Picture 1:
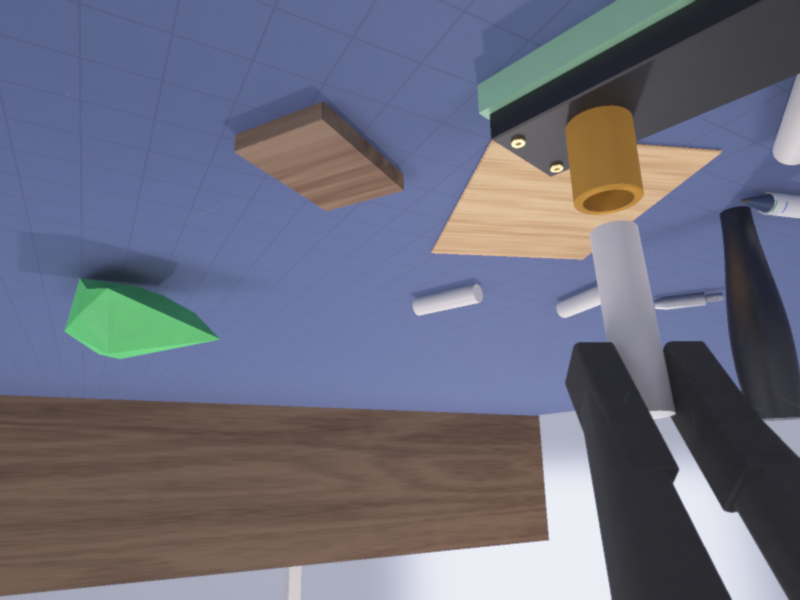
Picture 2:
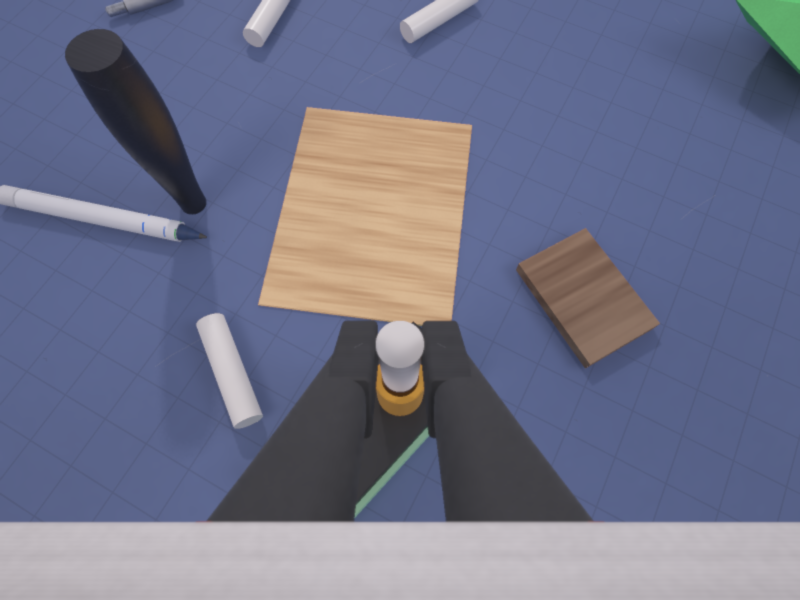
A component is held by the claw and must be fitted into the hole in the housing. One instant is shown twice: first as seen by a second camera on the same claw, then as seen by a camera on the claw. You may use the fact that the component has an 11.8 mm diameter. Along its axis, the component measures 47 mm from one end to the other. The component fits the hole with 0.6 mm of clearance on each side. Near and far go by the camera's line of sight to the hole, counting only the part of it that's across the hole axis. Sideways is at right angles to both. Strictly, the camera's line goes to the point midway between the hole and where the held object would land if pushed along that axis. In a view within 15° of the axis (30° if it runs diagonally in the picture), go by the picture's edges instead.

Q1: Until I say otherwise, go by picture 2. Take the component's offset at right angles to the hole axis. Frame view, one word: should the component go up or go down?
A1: up
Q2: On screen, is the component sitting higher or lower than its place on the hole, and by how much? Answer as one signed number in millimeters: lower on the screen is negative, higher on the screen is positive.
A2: -1 mm
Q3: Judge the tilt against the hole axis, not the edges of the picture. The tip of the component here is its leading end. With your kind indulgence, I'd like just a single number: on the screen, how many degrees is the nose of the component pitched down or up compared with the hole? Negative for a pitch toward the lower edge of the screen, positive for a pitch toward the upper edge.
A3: +5.5°
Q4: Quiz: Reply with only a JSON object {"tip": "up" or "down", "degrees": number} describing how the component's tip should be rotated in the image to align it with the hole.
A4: {"tip": "down", "degrees": 5.5}
